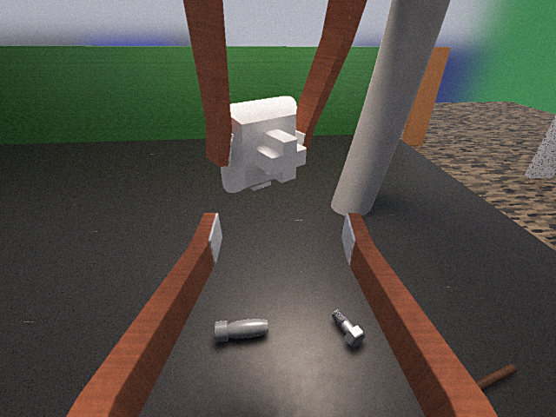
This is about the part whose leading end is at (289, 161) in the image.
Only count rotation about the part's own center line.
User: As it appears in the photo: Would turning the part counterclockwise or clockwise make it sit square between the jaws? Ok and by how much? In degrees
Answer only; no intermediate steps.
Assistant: clockwise, 12 deg
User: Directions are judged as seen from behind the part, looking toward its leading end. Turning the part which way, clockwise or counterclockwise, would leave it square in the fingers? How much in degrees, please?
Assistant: counterclockwise, 12 deg
